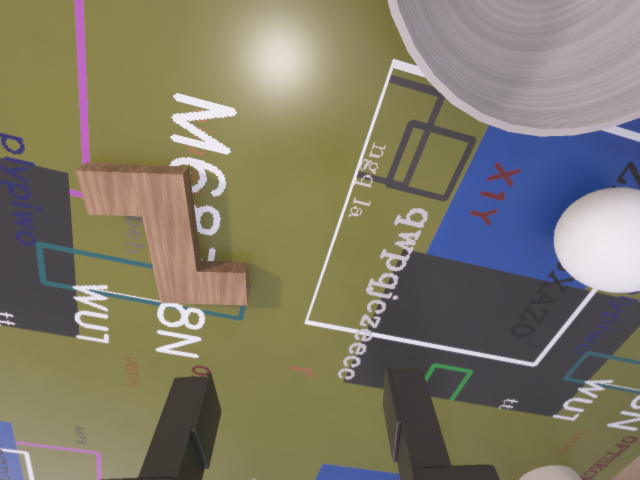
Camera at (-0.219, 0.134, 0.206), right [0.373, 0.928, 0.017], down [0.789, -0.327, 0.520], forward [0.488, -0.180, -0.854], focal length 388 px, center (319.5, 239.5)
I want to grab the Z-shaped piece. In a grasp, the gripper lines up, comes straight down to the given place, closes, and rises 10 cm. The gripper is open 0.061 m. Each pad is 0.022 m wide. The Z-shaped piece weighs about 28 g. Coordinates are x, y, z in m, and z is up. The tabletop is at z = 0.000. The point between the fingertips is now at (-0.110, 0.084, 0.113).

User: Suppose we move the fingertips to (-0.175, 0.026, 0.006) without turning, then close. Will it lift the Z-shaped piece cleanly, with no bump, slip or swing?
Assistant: No.

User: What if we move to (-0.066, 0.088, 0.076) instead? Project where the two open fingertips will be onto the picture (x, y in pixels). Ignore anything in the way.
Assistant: (283, 379) and (405, 374)

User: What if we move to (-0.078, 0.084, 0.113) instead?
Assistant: (256, 439) and (406, 433)
